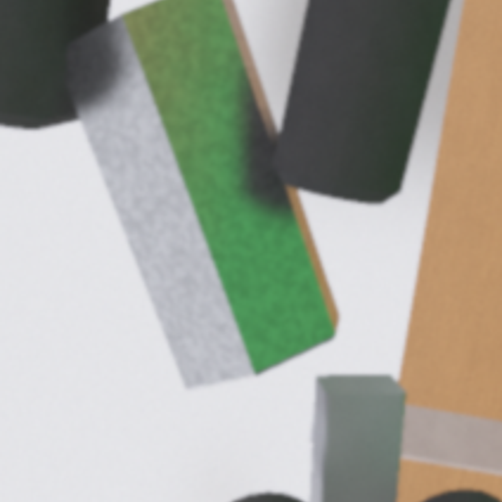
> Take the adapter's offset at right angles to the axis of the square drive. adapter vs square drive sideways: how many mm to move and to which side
7.6 mm, right
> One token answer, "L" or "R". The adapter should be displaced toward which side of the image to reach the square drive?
R
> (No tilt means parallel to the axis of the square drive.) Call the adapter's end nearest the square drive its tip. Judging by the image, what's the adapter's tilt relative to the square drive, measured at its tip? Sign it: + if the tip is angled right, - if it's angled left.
22°
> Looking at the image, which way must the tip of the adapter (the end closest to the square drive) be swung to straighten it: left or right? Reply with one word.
left
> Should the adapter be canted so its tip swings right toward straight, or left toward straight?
Left
